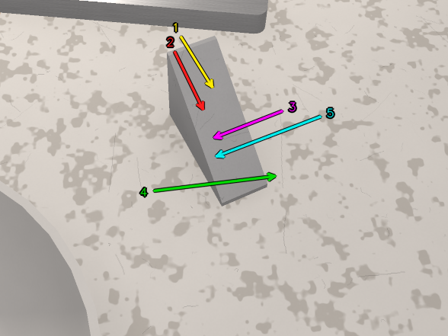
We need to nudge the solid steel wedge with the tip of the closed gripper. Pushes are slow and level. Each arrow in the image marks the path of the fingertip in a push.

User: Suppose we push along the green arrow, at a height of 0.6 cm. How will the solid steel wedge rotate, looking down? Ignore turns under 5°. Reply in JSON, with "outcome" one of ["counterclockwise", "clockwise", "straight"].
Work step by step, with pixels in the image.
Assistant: The push goes from (154, 190) to (274, 176).
In the image, it goes mostly right.
The center of mass is at (209, 117). Projected to the push's height, it's at (209, 129).
The push's line passes below the center of mass.
Pushing right, below the center of mass, turns it counterclockwise.
Answer: {"outcome": "counterclockwise"}
